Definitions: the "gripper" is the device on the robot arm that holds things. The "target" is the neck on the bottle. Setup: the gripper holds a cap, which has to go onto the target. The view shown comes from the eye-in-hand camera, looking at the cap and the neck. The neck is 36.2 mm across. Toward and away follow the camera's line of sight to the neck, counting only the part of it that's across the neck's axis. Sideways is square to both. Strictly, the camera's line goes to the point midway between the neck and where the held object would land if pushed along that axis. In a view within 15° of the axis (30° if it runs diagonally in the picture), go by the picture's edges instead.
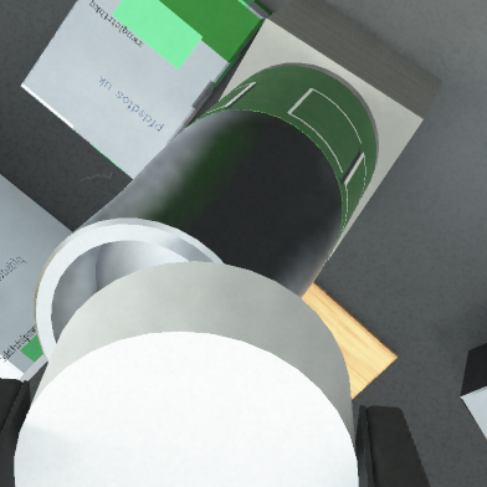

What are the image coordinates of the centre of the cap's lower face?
(199, 397)

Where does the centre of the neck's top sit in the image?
(140, 331)

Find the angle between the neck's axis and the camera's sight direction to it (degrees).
34°

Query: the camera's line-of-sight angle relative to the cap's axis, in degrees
33°

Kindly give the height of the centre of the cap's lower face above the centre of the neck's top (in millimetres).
16 mm

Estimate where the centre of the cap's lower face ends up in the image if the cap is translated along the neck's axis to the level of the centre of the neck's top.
(232, 345)

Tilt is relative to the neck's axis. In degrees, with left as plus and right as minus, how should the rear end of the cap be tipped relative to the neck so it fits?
+13°
